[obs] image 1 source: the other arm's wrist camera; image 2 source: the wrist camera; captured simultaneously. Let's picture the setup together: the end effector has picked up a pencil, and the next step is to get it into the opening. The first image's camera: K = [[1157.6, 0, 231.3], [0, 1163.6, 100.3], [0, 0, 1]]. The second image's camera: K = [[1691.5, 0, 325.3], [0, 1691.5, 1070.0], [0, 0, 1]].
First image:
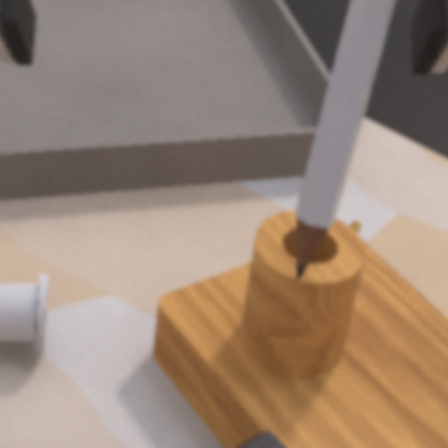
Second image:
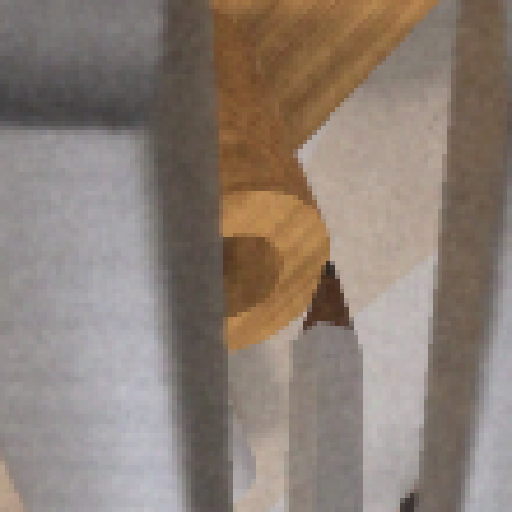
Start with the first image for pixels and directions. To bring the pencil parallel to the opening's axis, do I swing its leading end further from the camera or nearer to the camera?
further
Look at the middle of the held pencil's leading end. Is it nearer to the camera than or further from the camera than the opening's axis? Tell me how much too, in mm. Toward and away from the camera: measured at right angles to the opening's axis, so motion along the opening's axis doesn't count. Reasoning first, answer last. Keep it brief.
The first image: leading end at [298, 278], opening at [310, 245]
The second image: leading end at [329, 263], opening at [232, 277]
Let g be the gap along the axis, d the offset away from the first image's camera, and s the offset to the right in the first image
s ≈ -1.2 mm
In the first image it looks -7.6 mm out along the axis: 0.78 g + 0.63 d = -7.6
In the second image it looks 11.9 mm across the axis (right is positive): -0.97 d + 0.25 s = 11.9
Solving: g = 0.4 mm, d = -12.6 mm
=> 12.6 mm nearer
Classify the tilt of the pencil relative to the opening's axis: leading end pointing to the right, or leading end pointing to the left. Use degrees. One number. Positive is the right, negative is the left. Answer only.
-4
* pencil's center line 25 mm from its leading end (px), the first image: [327, 172]
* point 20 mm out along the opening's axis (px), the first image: [324, 175]
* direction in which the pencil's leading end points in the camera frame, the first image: [-0.23, 0.94, 0.23]
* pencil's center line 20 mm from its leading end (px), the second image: [326, 388]
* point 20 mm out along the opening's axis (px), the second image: [282, 406]
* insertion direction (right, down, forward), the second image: [-0.31, -0.91, 0.28]
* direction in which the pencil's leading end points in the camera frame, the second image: [0.02, -0.93, 0.37]
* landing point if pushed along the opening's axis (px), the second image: [328, 261]
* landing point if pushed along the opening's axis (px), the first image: [298, 279]
